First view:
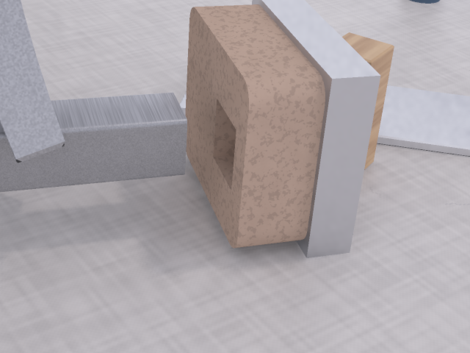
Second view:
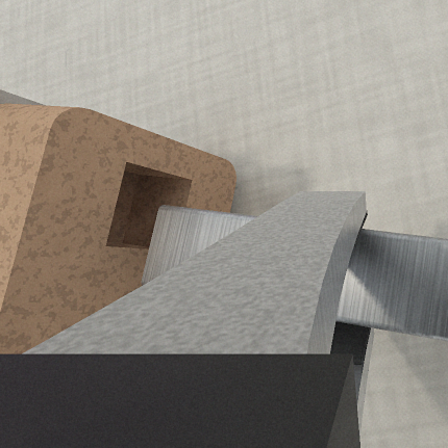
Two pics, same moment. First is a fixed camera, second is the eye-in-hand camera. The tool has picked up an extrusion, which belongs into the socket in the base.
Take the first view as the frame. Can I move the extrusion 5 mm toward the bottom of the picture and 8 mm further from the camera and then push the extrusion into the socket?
No. That move goes the wrong way. Shift the extrusion 5 mm toward the bottom of the picture and 8 mm nearer to the camera. Then slide it straight in.

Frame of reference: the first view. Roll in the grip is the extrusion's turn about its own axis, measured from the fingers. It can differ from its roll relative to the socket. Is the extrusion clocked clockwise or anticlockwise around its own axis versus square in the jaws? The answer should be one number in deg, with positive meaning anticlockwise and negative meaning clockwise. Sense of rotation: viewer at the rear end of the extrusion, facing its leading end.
-30
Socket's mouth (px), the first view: (224, 144)
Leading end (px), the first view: (178, 133)
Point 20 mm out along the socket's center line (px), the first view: (161, 149)
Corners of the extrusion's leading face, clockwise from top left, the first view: (172, 90), (187, 120), (184, 176), (170, 144)
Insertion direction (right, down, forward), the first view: [0.96, -0.09, 0.28]
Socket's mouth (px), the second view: (153, 209)
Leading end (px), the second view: (183, 248)
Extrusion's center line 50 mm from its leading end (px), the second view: (359, 274)
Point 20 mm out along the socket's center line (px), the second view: (214, 217)
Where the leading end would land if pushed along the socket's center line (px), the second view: (145, 242)
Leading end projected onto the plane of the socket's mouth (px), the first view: (216, 130)

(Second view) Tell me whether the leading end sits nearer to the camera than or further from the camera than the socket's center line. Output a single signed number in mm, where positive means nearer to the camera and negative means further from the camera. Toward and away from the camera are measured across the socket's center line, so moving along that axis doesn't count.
0
